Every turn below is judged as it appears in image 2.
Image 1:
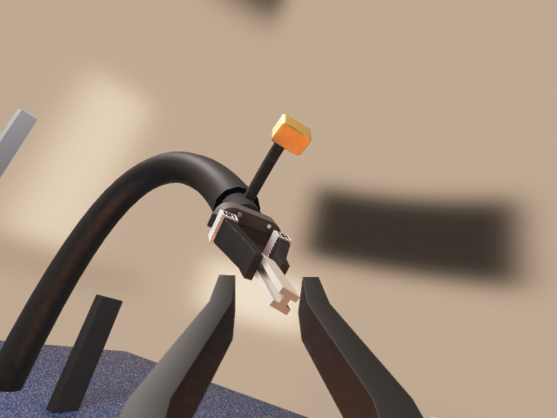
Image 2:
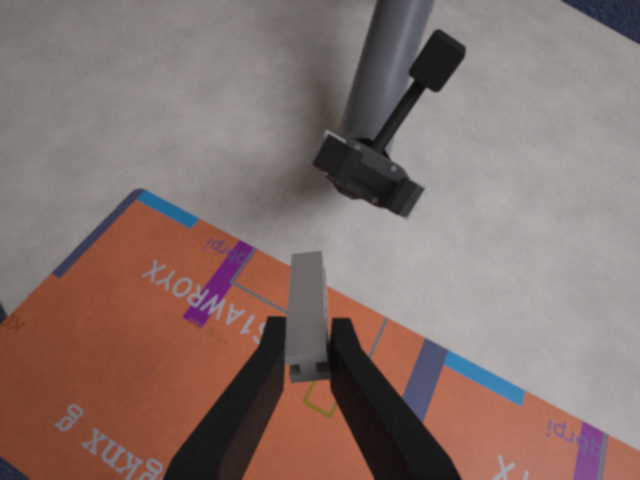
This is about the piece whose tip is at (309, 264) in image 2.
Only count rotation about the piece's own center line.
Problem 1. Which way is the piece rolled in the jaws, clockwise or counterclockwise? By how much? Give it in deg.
12 degrees counterclockwise
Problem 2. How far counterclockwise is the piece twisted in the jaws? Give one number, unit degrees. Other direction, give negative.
12
